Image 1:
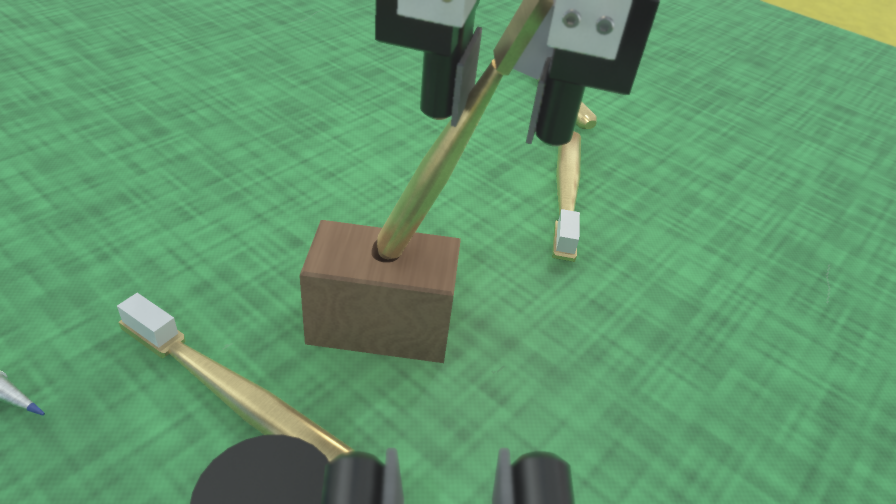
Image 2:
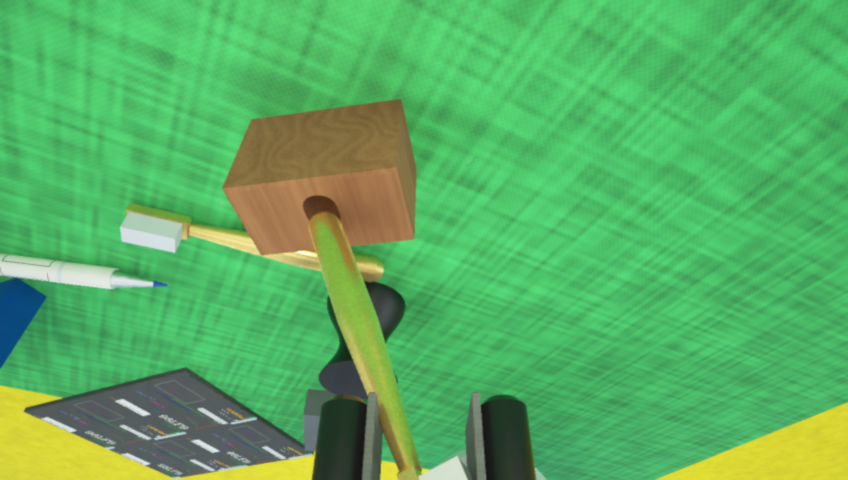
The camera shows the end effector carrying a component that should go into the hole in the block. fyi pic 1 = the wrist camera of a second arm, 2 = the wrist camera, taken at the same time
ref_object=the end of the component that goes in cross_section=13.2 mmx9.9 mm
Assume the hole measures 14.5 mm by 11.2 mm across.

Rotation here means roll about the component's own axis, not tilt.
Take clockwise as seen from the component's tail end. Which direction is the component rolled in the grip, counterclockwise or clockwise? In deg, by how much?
18 deg counterclockwise
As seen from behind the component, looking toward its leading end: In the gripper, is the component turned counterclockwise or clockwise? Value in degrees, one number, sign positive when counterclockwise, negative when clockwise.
18
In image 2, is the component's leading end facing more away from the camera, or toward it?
Away
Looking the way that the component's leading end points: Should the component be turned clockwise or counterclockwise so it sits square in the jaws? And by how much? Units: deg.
18 deg clockwise
